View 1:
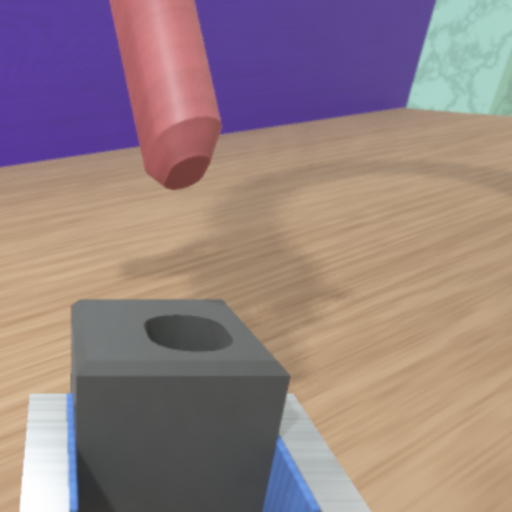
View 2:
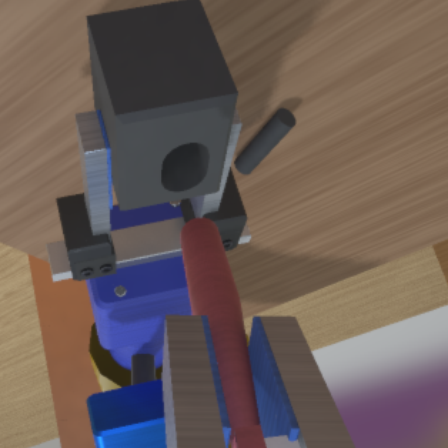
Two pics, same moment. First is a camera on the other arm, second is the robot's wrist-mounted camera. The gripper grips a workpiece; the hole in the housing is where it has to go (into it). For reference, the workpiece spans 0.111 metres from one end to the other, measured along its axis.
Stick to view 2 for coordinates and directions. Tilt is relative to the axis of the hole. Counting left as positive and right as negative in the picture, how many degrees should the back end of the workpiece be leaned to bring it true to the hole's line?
-2°
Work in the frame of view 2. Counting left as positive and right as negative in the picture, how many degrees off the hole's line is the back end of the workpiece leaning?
2°
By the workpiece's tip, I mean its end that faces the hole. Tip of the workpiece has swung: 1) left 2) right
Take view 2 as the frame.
2
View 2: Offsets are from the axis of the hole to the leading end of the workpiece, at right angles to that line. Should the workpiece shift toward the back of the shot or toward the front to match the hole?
Toward the back
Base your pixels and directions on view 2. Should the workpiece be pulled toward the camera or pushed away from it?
pushed
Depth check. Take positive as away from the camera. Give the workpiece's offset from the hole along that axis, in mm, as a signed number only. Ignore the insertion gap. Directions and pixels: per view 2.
-1
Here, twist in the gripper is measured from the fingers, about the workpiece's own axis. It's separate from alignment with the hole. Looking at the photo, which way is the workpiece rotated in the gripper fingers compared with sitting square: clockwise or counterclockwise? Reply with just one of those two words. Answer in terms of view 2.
counterclockwise
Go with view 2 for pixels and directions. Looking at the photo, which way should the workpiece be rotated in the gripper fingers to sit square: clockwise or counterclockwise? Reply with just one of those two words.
clockwise
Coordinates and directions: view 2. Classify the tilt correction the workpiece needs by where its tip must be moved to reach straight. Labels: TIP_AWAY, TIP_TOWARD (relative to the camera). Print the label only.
TIP_TOWARD
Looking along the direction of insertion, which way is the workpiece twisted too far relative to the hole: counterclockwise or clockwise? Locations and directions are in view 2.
counterclockwise
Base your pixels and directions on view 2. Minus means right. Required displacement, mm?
-3 mm
